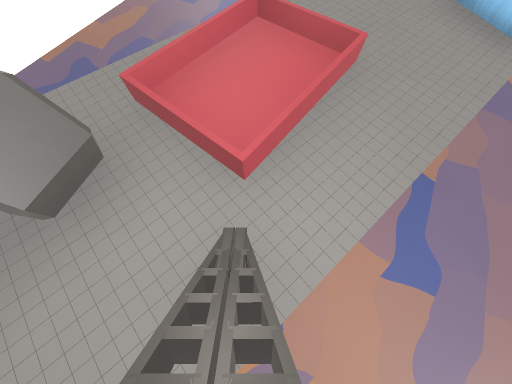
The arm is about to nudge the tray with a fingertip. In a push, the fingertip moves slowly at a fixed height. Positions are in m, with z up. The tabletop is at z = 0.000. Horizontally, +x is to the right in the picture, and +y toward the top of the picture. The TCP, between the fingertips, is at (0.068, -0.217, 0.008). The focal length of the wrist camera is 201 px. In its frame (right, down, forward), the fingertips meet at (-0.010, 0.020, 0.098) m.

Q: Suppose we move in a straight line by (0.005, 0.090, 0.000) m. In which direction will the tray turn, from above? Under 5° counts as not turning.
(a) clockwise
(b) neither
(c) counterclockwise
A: b

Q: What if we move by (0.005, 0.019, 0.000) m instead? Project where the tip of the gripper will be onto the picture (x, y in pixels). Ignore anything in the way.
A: (245, 197)

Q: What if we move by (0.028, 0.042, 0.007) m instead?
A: (289, 152)

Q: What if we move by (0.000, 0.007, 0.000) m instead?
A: (236, 218)
